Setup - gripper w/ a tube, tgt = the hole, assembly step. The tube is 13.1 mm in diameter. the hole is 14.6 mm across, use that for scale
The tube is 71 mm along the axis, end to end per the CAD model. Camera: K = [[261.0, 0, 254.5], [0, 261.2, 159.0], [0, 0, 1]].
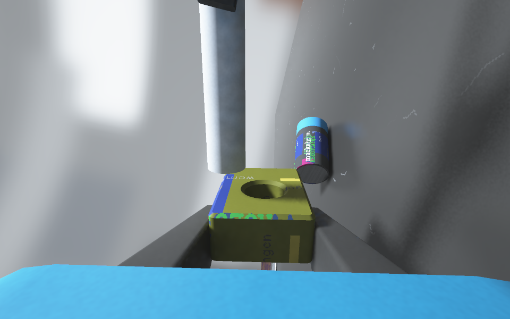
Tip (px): x=226, y=166
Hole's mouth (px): x=264, y=188
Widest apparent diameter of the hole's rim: 40 px
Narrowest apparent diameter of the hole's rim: 16 px
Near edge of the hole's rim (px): x=265, y=197
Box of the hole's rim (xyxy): [244, 181, 284, 197]
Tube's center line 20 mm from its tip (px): x=225, y=109
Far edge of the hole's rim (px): x=263, y=181

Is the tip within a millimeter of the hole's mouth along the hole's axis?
No
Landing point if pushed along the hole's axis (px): x=227, y=188
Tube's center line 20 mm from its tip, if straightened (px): x=225, y=109
